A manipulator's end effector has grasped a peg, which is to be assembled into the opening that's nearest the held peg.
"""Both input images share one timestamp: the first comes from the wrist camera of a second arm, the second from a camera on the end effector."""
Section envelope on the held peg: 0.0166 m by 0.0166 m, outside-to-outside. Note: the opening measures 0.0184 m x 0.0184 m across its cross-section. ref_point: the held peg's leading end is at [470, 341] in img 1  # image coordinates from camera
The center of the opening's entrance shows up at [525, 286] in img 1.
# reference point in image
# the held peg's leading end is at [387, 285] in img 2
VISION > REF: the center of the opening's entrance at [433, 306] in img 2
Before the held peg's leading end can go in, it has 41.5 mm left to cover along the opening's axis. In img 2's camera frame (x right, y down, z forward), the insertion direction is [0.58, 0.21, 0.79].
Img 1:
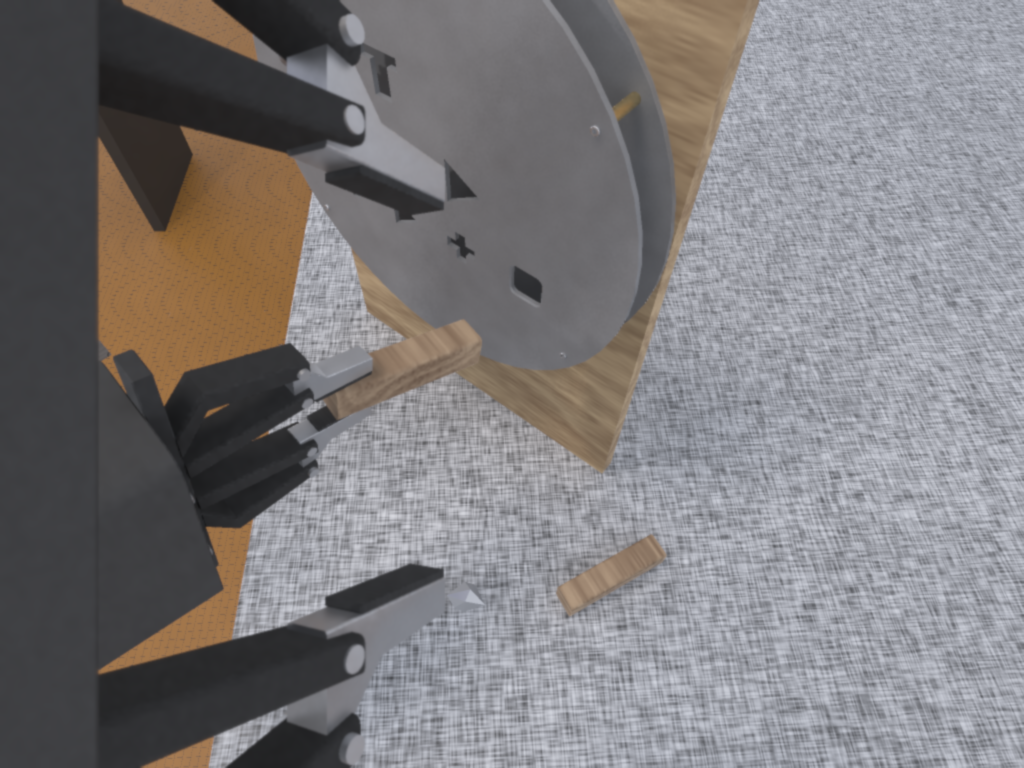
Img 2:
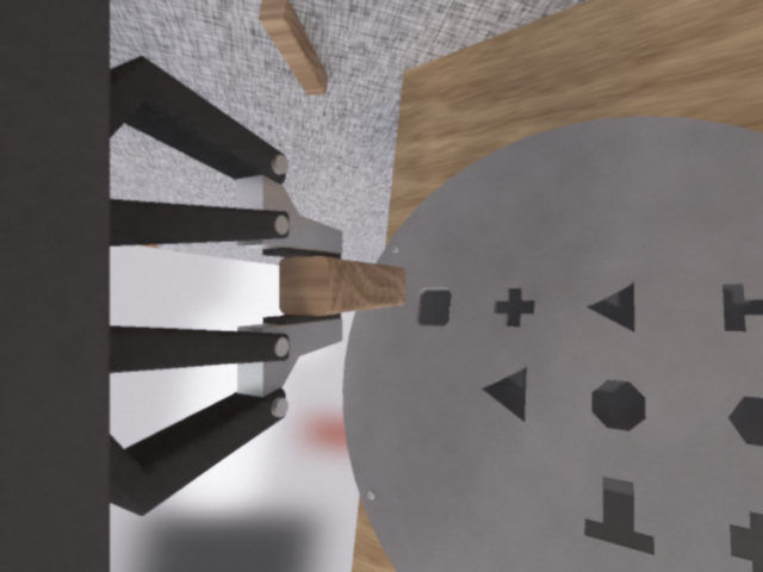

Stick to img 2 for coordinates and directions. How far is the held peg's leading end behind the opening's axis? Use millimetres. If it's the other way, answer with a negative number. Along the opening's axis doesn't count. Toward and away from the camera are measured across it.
0.7
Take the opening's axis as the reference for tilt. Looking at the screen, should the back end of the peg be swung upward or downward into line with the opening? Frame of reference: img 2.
upward
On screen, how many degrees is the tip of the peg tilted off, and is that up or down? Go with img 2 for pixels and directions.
7°, up
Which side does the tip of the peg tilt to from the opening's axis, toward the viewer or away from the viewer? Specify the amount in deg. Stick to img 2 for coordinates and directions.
away, 18 deg
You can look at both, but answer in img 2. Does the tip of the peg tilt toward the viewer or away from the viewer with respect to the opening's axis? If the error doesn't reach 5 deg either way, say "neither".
away
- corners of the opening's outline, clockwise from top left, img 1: [511, 264], [541, 282], [539, 308], [510, 290]
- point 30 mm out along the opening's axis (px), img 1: [485, 323]
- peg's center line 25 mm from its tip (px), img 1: [423, 359]
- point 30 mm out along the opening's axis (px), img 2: [401, 295]
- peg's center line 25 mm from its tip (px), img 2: [365, 285]
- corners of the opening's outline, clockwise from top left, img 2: [419, 289], [450, 288], [448, 324], [416, 324]
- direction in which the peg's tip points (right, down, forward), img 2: [0.36, 0.00, 0.93]
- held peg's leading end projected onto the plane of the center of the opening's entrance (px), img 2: [433, 303]
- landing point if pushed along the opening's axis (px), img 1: [525, 289]
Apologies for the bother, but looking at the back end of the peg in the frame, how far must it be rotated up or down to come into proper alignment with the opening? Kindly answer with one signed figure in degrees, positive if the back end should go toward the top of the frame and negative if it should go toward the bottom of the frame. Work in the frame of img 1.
-19°
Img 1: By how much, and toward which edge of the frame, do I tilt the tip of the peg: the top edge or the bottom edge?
19° toward the top edge
